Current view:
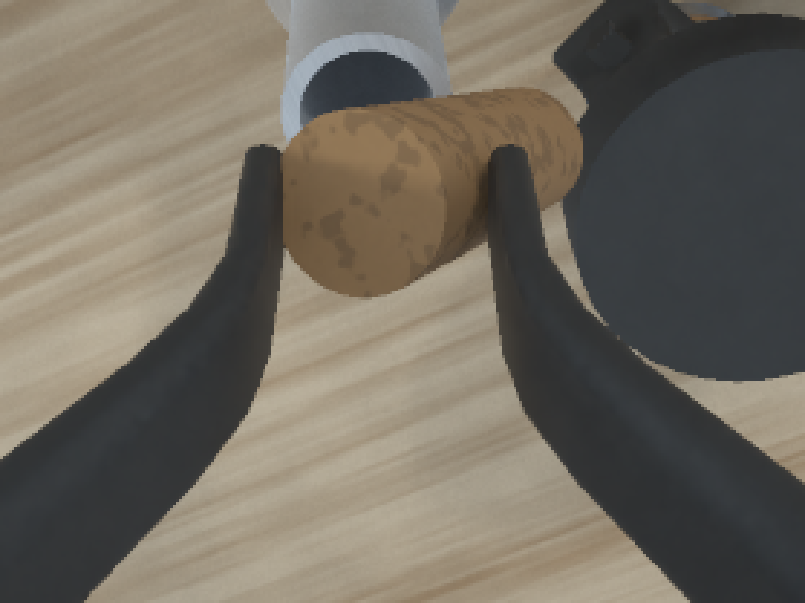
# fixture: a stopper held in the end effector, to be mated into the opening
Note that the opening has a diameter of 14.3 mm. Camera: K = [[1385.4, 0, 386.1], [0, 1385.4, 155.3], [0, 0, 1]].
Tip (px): (521, 150)
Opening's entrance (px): (367, 114)
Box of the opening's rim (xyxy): [299, 50, 436, 175]
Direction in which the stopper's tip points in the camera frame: [0.40, -0.11, 0.91]
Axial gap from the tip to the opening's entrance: 4 mm
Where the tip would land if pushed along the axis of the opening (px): (518, 135)
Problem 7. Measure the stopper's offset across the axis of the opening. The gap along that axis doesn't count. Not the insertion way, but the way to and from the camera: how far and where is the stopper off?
5 mm too far from the camera
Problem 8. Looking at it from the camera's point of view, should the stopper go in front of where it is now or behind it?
front
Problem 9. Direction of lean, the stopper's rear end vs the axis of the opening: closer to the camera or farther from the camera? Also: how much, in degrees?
23 degrees closer
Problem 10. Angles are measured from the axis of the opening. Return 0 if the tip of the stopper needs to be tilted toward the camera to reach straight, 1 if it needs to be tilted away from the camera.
0
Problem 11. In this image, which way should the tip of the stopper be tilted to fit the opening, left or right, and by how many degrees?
Left, 22 degrees
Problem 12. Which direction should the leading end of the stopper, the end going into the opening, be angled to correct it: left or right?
left
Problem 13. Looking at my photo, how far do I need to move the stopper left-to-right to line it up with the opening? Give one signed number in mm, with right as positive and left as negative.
-15 mm
